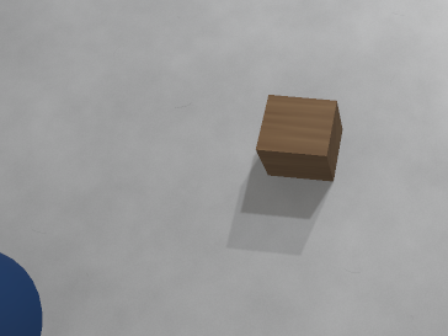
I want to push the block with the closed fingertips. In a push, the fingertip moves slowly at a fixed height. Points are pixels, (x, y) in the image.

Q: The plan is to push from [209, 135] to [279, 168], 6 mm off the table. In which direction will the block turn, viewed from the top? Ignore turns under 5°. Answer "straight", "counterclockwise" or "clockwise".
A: counterclockwise
